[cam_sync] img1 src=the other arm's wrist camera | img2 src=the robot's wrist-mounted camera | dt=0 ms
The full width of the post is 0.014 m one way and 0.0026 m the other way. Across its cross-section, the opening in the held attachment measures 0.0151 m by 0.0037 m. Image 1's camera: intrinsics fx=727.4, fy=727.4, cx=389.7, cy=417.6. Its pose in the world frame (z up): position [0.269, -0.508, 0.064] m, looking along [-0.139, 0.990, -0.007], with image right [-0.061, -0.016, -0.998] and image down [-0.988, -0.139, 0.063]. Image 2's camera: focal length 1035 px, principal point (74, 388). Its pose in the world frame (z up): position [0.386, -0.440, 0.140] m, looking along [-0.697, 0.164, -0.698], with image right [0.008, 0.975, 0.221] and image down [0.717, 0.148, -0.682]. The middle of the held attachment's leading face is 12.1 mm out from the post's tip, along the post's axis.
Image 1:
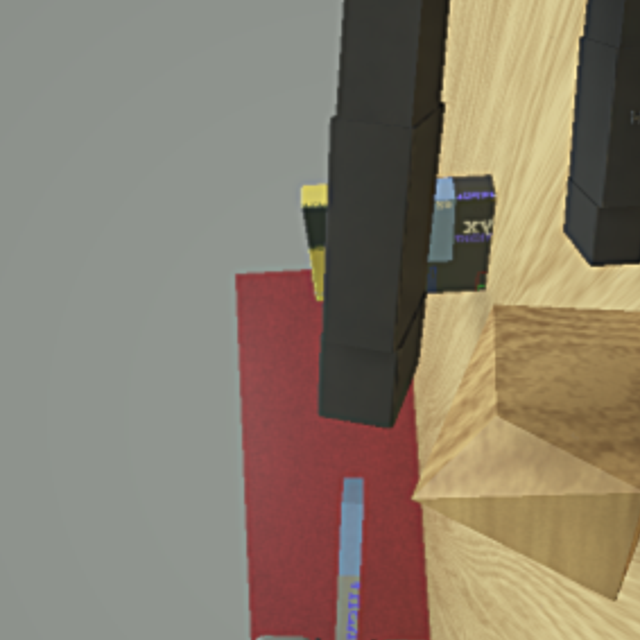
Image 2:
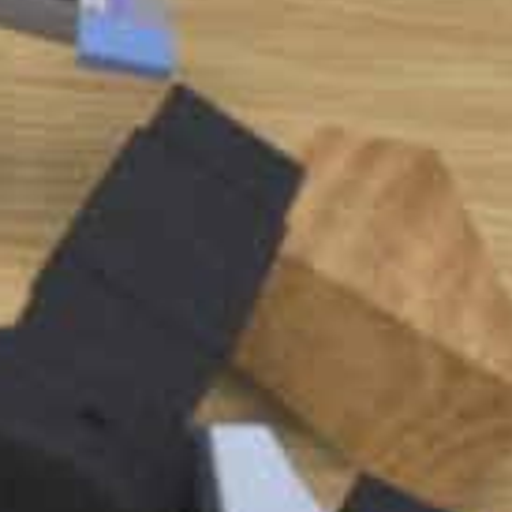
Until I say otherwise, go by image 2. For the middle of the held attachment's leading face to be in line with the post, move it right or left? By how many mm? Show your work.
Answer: Leading end at (224, 149), post at (124, 67)
Gap along the axis ≈ 12.1 mm
Pushed straight on, it lands at (219, 97)
Its miss has a component of 92.6 px right
Scale that way ≈ 6.81 px/mm
Offset = 92.6 / 6.81 = 13.6 mm
Final answer: 13.6 mm left

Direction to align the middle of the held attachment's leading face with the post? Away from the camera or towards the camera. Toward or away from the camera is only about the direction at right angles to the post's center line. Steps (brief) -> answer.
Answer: Image 2: leading end at (224, 149), post at (124, 67)
Image 1: leading end at (372, 387), post at (353, 489)
Let g be the gap along the axis, d the offset away from image 2's camera, and s the offset to the right in image 2
s ≈ 13.6 mm
In image 2 it looks 11.7 mm out along the axis: 0.57 g + 0.82 d - 0.06 s = 11.7
In image 1 it looks 15.3 mm out along the axis: 0.97 g + 0.08 d + 0.22 s = 15.3
Solving: g = 12.1 mm, d = 6.8 mm
Final answer: Towards

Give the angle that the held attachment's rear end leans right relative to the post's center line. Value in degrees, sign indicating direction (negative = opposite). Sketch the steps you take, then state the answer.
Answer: Leading end at (224, 149)
50 mm back along its center line: (88, 391)
If it were straight, that would be at (256, 436)
The difference has a component of 164.2 px left
At about 8.89 px/mm, that's 164.2 / 8.89 = 18.5 mm
Its rear end leans asin(18.5 / 50) = 22° that way, so its leading end points right
Final answer: -22

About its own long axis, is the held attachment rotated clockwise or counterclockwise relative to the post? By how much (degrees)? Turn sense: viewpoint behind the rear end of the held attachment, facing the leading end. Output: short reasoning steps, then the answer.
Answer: Across its leading end, its midline runs from (160, 105) to (289, 193)
Matched to the post, that would run from (154, 117) to (296, 181)
So it's rolled about 12° clockwise
Final answer: 12° clockwise

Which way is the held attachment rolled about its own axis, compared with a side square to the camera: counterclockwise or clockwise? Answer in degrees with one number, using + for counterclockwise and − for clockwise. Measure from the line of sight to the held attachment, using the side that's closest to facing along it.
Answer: -6

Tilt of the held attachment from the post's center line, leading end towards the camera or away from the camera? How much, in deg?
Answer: 7° away

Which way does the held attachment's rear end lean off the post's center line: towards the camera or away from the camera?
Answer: Towards
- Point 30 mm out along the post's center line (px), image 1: (364, 255)
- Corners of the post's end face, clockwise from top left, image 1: (344, 477), (362, 478), (363, 504), (341, 503)
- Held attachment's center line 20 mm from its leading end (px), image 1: (382, 257)
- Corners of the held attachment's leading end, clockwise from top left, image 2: (177, 77), (310, 168), (269, 216), (143, 131)
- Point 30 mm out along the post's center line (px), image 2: (127, 207)
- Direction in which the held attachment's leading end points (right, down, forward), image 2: [0.40, -0.69, 0.61]
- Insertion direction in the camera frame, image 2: [0.02, -0.79, 0.61]
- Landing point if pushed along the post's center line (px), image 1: (368, 466)
